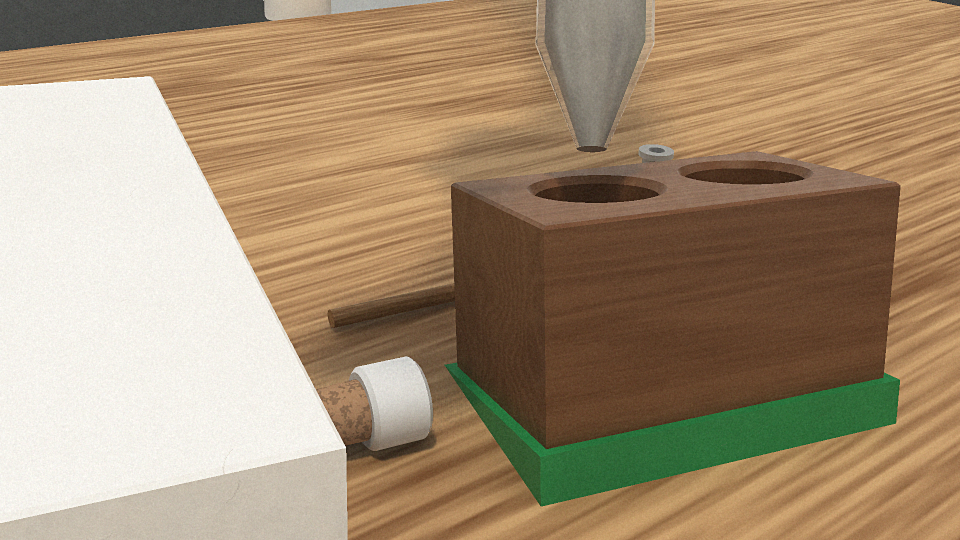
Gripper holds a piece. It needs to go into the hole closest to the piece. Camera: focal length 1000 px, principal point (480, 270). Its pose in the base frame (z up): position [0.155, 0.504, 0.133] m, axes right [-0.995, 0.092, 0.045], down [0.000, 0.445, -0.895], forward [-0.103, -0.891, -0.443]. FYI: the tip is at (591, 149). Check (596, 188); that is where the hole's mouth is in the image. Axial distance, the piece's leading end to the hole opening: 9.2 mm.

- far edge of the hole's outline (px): (596, 176)
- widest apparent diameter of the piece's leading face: 30 px
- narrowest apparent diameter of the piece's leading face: 6 px
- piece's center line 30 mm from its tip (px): (595, 16)
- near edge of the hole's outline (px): (596, 201)
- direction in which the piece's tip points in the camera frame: [-0.04, 1.00, -0.09]
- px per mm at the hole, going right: 4.5
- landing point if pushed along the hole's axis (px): (591, 190)
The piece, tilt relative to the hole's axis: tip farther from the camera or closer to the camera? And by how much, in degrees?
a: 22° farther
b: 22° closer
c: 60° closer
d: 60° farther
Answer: b
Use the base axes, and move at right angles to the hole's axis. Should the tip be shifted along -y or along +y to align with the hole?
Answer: -y
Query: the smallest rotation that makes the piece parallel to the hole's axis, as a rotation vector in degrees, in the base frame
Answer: [-21, 5, 2]
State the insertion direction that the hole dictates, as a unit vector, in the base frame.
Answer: [-0.06, 0.19, -0.98]
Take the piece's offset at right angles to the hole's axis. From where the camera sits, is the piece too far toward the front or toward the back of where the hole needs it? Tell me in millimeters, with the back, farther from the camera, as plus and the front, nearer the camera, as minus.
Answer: -2.5 mm
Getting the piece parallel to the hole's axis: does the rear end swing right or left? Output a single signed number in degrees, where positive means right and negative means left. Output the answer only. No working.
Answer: -1
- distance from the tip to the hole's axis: 2.7 mm
